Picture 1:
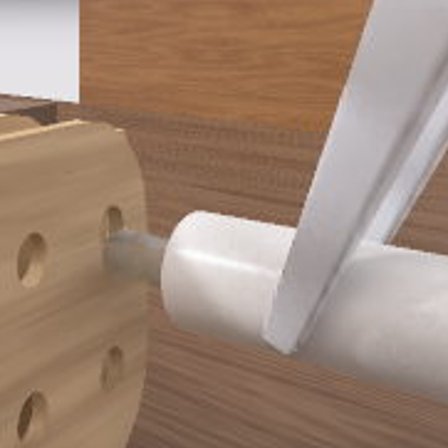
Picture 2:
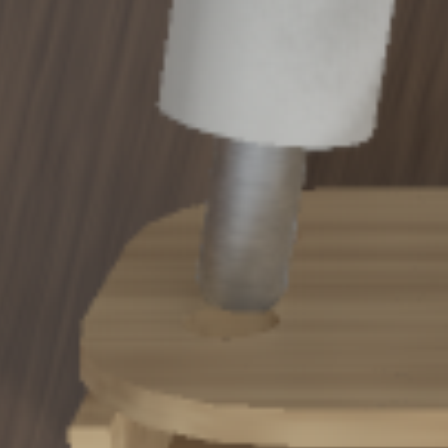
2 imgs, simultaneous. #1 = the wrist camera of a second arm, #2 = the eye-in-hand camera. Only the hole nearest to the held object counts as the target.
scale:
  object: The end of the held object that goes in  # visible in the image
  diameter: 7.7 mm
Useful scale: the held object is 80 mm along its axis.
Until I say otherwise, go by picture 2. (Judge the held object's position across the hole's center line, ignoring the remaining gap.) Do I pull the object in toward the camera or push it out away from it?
Pull it in toward the camera, 3.4 mm.
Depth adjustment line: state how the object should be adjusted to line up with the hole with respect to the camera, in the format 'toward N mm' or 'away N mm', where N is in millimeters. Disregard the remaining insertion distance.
toward 3.4 mm
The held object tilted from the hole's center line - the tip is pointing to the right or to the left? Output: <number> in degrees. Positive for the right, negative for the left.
-9
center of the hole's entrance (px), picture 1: x=111, y=229
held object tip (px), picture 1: x=114, y=251
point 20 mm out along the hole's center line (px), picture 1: x=223, y=246
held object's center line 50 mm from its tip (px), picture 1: x=410, y=319
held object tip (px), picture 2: x=238, y=300
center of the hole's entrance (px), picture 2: x=231, y=321
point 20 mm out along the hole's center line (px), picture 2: x=227, y=85
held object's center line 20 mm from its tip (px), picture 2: x=273, y=71
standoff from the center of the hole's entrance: 0.6 mm
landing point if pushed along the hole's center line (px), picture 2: x=238, y=307
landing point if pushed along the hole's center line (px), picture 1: x=111, y=250
